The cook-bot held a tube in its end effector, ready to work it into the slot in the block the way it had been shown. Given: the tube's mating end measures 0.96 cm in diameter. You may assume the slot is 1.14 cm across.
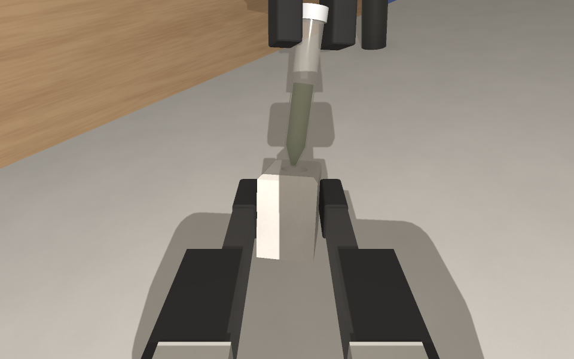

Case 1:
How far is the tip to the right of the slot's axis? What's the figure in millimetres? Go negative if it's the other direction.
-0.8

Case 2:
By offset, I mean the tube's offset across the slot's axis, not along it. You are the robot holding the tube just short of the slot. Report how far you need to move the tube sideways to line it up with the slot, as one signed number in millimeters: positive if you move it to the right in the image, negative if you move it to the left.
+0.8 mm

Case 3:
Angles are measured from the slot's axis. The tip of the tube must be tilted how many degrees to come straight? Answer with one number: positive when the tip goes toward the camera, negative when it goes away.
+4°

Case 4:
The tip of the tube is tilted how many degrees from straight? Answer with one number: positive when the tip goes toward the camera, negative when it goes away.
-4°

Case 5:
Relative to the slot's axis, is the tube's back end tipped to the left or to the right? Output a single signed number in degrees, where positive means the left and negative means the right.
-5

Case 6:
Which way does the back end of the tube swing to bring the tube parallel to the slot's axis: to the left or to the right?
left

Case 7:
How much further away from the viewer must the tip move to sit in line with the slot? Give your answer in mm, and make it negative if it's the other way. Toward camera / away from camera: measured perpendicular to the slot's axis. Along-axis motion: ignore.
-3.1

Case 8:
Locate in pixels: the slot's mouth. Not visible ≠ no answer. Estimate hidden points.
(294, 169)

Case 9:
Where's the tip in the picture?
(292, 166)

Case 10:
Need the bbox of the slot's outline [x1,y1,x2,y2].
[281, 166, 308, 172]

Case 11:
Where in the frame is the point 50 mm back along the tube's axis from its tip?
(308, 43)

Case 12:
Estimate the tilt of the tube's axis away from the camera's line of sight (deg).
73 degrees

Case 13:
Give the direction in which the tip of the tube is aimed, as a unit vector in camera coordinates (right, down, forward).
[-0.12, 0.94, 0.31]

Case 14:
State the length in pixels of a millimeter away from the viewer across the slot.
0.5

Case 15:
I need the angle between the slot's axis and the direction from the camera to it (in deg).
77 degrees

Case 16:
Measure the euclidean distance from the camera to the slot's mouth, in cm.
13.9 cm

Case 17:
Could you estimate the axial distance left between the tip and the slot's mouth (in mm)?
0.3 mm

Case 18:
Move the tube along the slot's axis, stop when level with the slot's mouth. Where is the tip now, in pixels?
(292, 167)

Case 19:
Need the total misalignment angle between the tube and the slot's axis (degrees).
6 degrees
